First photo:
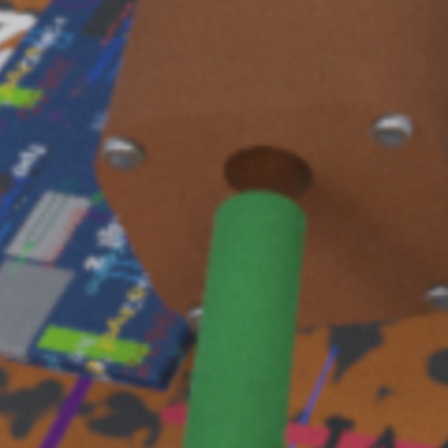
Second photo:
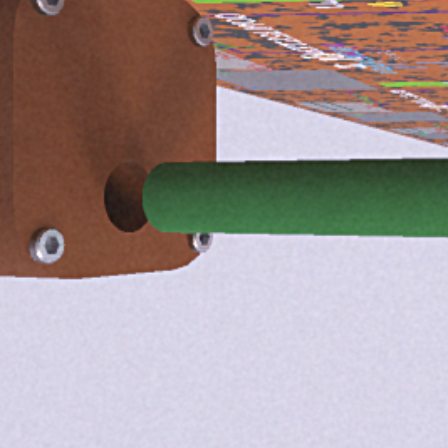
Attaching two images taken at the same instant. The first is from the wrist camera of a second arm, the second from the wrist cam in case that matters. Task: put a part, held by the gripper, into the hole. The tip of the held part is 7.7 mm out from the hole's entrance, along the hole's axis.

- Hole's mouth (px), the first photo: (268, 174)
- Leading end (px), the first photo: (261, 220)
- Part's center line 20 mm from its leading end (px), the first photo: (245, 348)
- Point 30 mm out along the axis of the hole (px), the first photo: (237, 365)
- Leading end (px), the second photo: (168, 197)
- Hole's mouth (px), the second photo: (129, 197)
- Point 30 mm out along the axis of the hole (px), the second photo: (285, 197)
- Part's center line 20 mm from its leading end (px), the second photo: (269, 197)
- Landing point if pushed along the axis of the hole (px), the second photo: (129, 197)
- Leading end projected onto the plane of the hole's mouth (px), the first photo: (268, 174)
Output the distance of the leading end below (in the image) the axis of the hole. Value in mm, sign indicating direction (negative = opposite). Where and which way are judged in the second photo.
0
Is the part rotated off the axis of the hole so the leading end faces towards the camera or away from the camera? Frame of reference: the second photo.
Away
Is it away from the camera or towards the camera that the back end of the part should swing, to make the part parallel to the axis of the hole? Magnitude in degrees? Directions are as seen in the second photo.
Away, 2 deg
